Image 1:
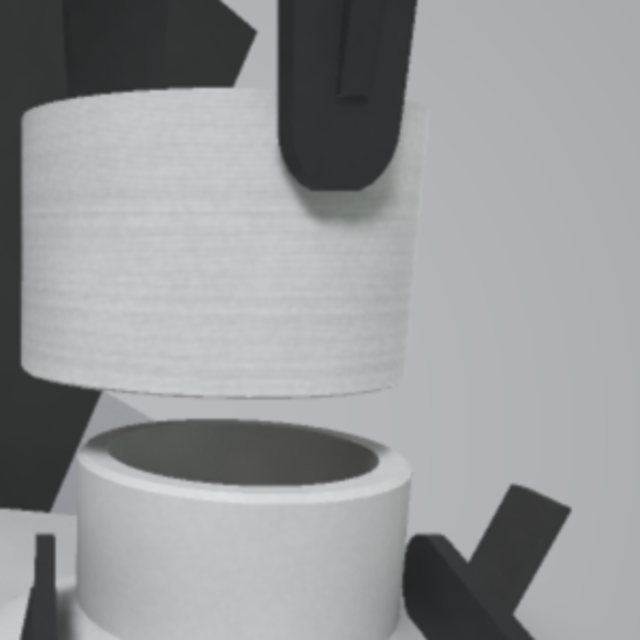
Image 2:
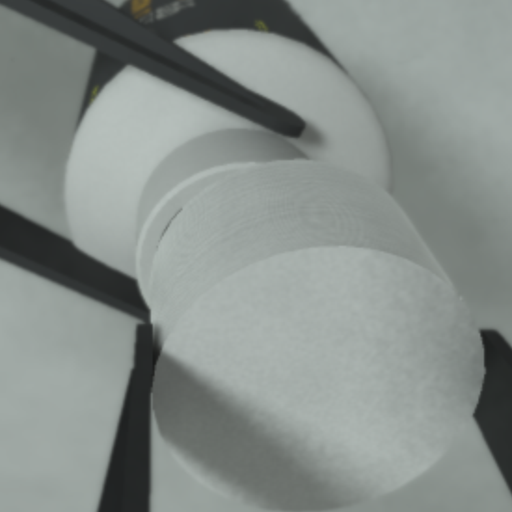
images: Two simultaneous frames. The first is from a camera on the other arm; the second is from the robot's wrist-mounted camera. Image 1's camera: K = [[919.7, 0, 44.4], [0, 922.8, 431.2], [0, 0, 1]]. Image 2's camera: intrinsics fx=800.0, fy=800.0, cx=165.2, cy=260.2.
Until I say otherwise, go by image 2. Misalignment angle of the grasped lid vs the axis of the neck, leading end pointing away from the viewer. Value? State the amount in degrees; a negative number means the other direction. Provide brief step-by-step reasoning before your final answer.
If it were straight, the grasped lid would be seen about 31° from end-on
It's seen about 32° from end-on
Its back end leans 32 - 31 = 1° away from the viewer, so its leading end points toward the viewer
So: -1
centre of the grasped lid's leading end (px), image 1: (206, 368)
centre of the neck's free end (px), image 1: (239, 450)
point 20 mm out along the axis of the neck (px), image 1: (247, 272)
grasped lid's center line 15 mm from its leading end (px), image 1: (212, 237)
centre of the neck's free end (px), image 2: (243, 264)
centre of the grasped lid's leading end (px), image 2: (284, 284)
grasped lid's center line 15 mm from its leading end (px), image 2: (300, 337)
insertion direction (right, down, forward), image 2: [-0.02, -0.47, 0.88]
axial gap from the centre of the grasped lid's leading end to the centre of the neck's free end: 8.7 mm
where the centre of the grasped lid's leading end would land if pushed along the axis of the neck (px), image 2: (276, 259)
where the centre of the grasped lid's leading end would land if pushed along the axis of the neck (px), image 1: (204, 440)
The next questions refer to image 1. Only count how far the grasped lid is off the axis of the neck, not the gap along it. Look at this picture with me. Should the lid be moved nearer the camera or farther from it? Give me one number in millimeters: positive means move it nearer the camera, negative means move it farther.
+4.2 mm
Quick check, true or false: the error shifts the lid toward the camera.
False
